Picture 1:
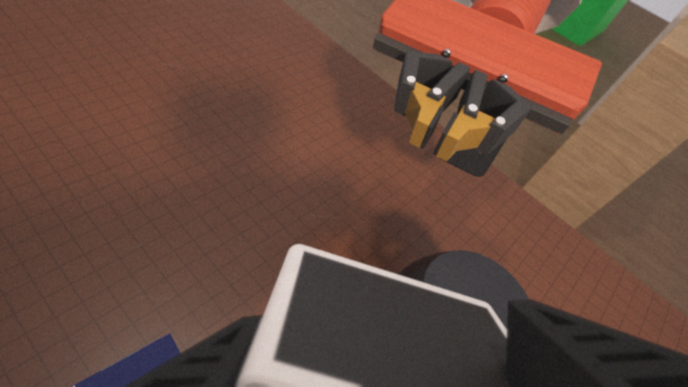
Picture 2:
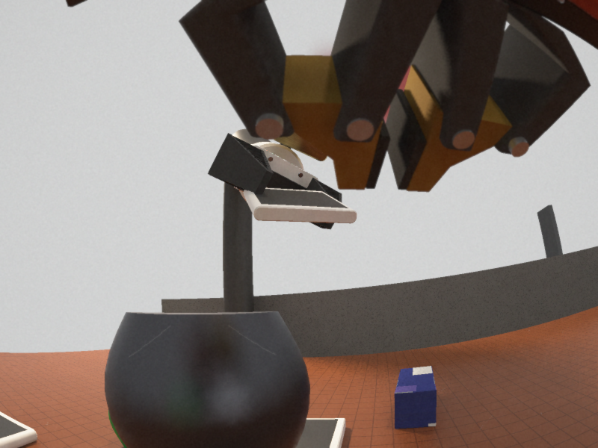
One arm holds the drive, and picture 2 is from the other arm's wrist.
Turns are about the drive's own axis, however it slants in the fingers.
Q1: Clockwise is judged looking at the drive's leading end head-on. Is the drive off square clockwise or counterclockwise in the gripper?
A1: counterclockwise
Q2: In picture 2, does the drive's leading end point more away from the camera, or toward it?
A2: toward
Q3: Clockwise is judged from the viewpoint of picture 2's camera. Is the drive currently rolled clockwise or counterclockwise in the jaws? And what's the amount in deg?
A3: 23° counterclockwise
